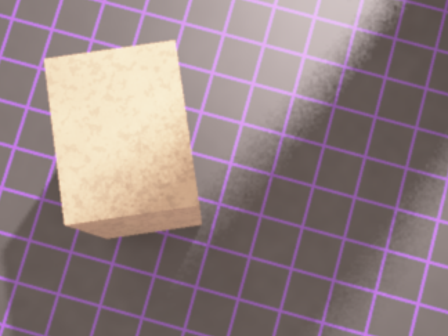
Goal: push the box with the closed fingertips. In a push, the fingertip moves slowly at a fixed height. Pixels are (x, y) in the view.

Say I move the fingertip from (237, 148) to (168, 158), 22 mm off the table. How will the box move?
It slides along with almost no turn.
